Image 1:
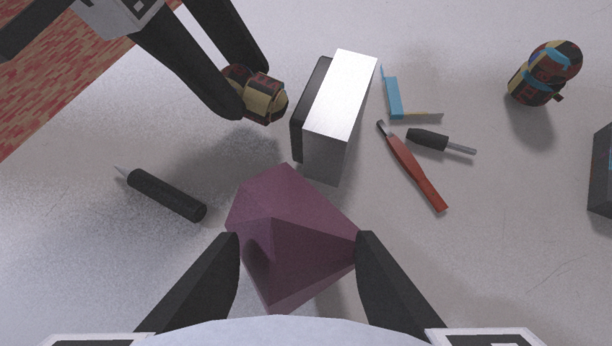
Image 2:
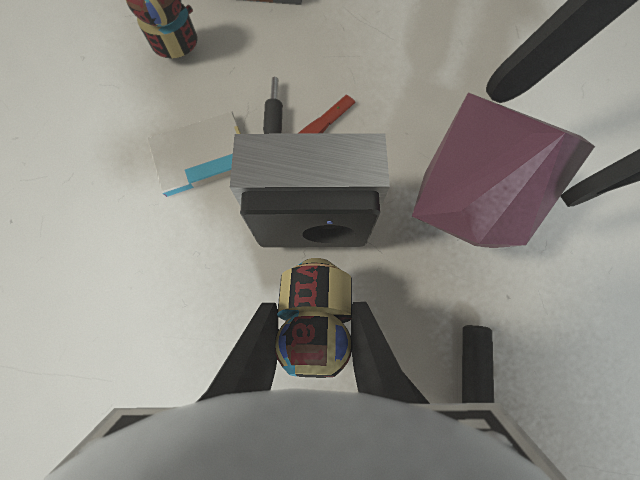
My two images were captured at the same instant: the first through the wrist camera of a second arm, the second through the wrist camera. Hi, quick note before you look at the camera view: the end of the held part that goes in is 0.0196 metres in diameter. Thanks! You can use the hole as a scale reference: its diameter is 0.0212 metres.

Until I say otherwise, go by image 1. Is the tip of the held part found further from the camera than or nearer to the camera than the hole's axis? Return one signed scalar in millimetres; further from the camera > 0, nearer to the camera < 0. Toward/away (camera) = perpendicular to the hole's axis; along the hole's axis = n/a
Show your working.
Image 1: leading end at [284, 109], hole at [301, 121]
Image 2: leading end at [317, 263], hole at [328, 234]
Let g be the gap along the axis, d the offset away from image 1's camera, and s the offset downward in image 1
s ≈ -3.9 mm
In image 1 it looks 11.0 mm out along the axis: 0.98 g - 0.22 d = 11.0
In image 2 it looks -4.7 mm across the axis (right is positive): -0.59 d + 0.8 s = -4.7
Solving: g = 11.8 mm, d = 2.7 mm
Answer: 2.7
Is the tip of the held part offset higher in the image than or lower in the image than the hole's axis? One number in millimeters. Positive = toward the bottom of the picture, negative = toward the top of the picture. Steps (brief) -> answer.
Leading end at [284, 109], hole at [301, 121]
Gap along the axis ≈ 11.9 mm
Pushed straight in, it lands at [304, 115]
Its miss has a component of 7.1 px toward the top of the picture
Scale that way ≈ 1.83 px/mm
Offset = 7.1 / 1.83 = 3.9 mm
Answer: -3.9
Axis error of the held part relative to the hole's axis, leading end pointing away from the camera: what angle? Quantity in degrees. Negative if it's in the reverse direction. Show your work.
Leading end at [284, 109]
30 mm back along its center line: [236, 88]
If it were straight, that would be at [236, 95]
The difference has a component of 2.3 px nearer to the camera
At about 0.77 px/mm, that's 2.3 / 0.77 = 3.0 mm
Its rear end leans asin(3.0 / 30) = 6° that way, so its leading end points further from the camera
Answer: 6
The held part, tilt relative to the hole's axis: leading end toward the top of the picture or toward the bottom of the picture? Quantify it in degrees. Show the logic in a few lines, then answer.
Leading end at [284, 109]
30 mm back along its center line: [236, 88]
If it were straight, that would be at [236, 95]
The difference has a component of 6.5 px toward the top of the picture
At about 1.77 px/mm, that's 6.5 / 1.77 = 3.7 mm
Its rear end leans asin(3.7 / 30) = 7° that way, so its leading end points toward the bottom of the picture
Answer: down, 7°
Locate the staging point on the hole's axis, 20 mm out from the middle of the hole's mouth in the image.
[268, 111]
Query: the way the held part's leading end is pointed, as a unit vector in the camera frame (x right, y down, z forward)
[0.91, 0.41, -0.04]
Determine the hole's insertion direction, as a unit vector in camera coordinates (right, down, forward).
[0.94, 0.30, -0.16]
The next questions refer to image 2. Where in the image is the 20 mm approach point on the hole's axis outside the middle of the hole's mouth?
[329, 284]
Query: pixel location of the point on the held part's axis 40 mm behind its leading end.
[312, 375]
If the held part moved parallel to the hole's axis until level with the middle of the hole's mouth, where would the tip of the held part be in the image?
[317, 234]
